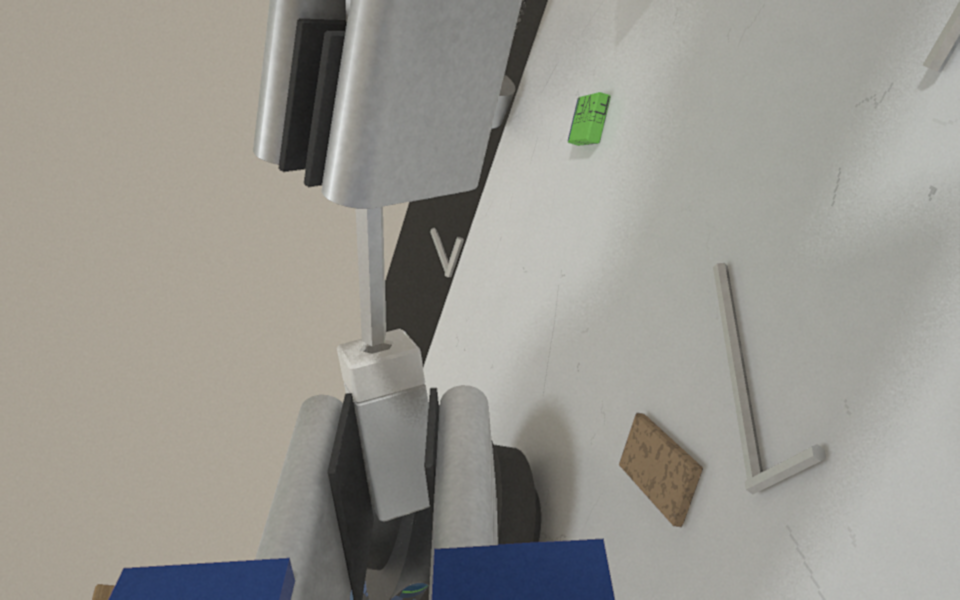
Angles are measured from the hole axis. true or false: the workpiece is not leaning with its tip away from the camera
false
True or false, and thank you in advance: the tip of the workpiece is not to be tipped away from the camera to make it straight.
True
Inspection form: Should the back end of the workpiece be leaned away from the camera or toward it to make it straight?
The back end should be leaned 20° away from the camera.
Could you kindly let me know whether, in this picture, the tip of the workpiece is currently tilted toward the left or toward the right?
The tip is tilted toward the left.
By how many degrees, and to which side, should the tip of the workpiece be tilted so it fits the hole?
6° to the right
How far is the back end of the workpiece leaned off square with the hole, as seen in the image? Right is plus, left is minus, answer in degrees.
6°
